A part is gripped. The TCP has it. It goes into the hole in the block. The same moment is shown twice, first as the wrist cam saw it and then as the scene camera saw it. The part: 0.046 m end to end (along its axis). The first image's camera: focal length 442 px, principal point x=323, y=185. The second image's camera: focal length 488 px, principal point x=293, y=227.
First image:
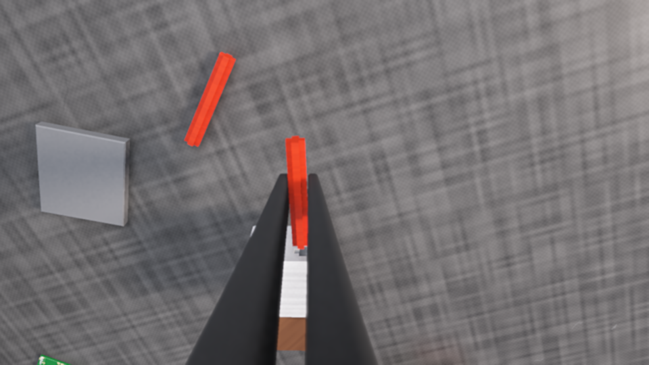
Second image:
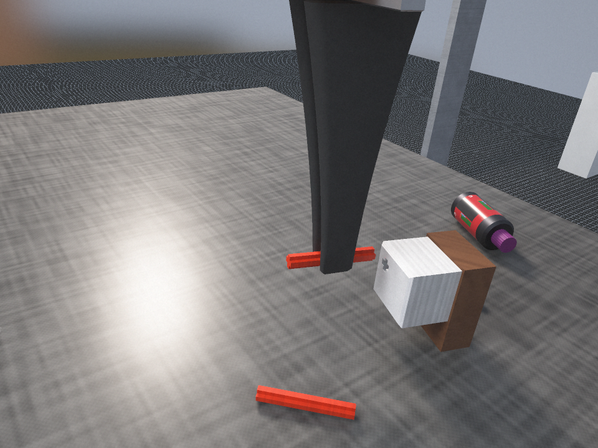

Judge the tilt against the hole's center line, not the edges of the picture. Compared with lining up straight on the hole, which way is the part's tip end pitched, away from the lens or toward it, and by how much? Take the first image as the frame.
Away from the lens, 2°
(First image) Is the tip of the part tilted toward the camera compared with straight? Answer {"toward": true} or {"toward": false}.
{"toward": false}
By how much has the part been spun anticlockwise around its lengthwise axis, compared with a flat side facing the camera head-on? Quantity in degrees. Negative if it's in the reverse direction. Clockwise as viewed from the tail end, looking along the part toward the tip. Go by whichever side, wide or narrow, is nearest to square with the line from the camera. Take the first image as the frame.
-3
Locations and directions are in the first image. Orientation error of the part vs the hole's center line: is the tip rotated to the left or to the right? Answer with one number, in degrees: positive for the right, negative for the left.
2
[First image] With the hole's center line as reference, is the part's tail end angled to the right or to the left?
left
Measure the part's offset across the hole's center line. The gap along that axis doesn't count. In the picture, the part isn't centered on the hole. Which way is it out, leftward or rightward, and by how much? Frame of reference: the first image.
Leftward, 0.7 mm
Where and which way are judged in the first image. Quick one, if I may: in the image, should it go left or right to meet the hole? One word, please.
right
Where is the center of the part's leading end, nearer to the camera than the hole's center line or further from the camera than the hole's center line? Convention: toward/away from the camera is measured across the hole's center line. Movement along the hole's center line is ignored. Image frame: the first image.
nearer
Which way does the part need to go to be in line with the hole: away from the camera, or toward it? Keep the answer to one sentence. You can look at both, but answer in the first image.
It needs to go away from the camera.
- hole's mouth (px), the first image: x=302, y=251
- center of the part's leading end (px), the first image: x=300, y=244
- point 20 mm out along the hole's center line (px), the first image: x=302, y=211
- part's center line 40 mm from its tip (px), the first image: x=296, y=155
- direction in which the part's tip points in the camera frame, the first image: [0.02, 0.89, 0.46]
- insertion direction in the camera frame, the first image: [-0.02, 0.91, 0.42]
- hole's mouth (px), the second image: x=385, y=264
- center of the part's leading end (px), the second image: x=372, y=253
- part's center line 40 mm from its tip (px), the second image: x=300, y=260
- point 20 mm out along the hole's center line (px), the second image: x=350, y=268
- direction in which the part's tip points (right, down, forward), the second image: [0.94, -0.07, 0.33]
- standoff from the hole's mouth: 9.1 mm
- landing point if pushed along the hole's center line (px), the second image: x=388, y=251
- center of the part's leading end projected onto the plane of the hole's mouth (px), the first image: x=301, y=262
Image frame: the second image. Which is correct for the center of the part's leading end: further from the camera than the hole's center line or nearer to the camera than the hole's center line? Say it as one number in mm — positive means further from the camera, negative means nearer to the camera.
-5.2
